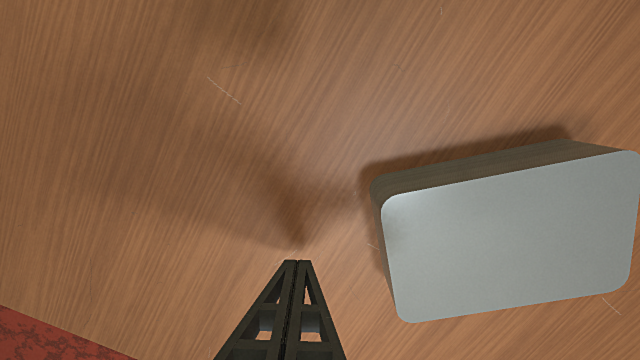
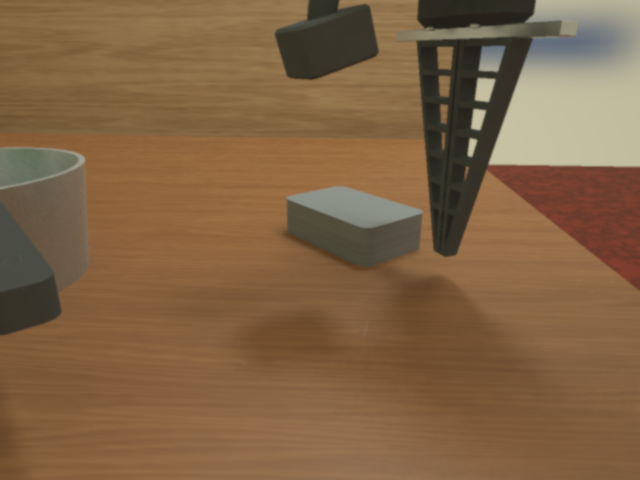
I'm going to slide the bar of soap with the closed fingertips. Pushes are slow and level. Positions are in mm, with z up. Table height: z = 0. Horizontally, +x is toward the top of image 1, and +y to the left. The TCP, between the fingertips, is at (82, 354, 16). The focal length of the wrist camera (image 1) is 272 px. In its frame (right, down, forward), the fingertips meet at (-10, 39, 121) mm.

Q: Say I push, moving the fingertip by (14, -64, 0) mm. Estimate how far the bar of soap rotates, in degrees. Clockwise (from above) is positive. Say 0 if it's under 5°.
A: 0
